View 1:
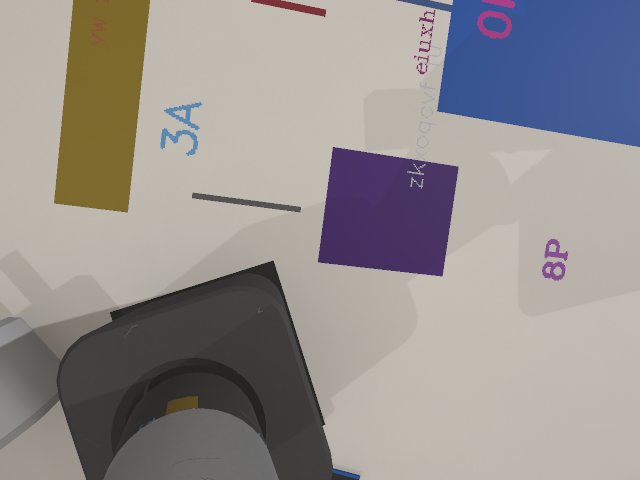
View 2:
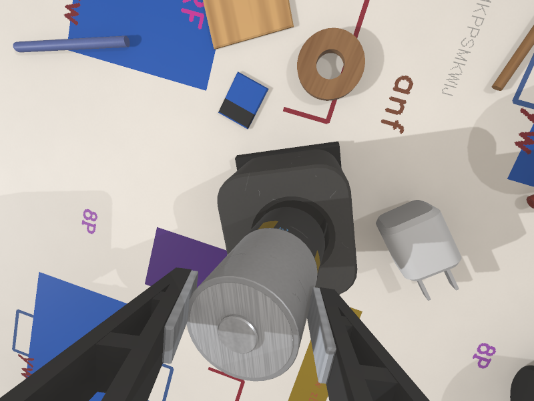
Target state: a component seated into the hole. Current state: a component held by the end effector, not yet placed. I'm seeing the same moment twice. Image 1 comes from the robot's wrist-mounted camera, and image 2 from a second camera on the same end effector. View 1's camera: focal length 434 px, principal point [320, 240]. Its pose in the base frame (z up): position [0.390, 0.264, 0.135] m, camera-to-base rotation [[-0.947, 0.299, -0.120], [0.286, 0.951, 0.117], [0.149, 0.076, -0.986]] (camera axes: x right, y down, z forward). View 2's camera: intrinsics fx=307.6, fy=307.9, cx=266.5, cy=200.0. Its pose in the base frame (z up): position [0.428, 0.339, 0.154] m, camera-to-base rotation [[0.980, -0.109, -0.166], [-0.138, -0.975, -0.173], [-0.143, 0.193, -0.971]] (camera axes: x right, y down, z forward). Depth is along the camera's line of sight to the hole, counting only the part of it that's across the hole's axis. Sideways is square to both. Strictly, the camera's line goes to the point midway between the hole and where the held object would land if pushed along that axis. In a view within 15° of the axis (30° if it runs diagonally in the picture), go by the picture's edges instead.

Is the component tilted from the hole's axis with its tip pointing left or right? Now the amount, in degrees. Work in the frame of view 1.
left, 8°
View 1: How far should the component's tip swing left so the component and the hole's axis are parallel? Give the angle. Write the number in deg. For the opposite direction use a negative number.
-8
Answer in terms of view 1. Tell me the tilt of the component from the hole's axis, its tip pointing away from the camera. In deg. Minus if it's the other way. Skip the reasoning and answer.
+4
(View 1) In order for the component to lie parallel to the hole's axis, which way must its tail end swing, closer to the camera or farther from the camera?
farther
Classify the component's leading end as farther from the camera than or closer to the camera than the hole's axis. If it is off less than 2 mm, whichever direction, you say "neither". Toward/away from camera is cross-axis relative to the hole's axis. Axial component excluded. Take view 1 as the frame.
neither
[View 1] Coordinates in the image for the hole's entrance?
[190, 433]
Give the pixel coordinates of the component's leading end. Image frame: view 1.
[192, 436]
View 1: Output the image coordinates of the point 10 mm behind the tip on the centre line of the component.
[192, 459]
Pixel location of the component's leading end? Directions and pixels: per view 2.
[289, 241]
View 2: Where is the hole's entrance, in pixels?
[292, 237]
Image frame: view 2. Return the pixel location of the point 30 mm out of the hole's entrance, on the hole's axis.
[286, 279]
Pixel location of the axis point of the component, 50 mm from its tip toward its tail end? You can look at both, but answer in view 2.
[239, 332]
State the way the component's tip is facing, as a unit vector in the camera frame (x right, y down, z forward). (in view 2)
[0.28, -0.27, 0.92]
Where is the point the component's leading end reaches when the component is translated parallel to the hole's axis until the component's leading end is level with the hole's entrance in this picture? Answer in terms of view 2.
[289, 237]
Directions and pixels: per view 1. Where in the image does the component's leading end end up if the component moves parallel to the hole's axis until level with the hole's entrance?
[195, 430]
